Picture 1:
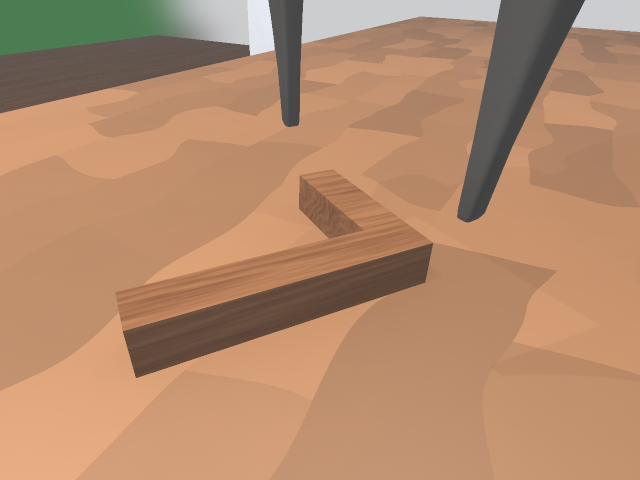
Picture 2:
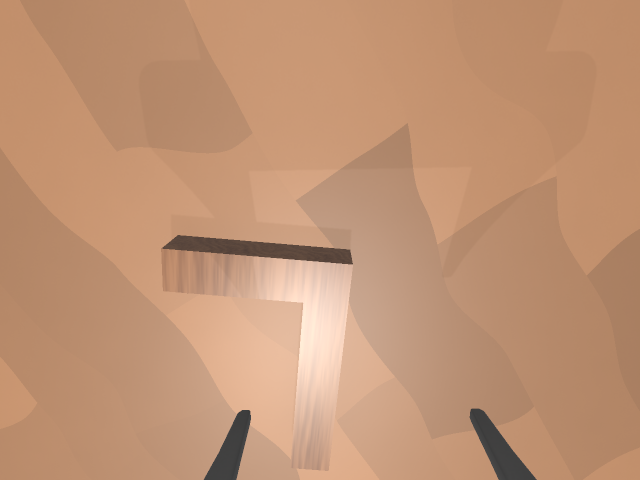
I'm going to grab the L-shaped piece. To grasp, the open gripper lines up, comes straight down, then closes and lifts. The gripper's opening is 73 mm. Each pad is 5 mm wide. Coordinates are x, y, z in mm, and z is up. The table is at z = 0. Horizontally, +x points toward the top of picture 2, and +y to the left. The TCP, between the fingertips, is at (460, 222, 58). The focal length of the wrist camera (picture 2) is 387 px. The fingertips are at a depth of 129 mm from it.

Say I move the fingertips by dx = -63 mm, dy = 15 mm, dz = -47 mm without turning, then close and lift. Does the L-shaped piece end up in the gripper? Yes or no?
Yes

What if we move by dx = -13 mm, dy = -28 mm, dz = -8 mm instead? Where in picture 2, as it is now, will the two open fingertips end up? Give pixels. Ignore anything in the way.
(332, 427) and (534, 426)

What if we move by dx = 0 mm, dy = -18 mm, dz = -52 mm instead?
(310, 332) and (469, 331)

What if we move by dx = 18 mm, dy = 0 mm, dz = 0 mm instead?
(247, 369) and (476, 367)

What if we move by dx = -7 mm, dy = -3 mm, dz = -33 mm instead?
(272, 371) and (446, 369)
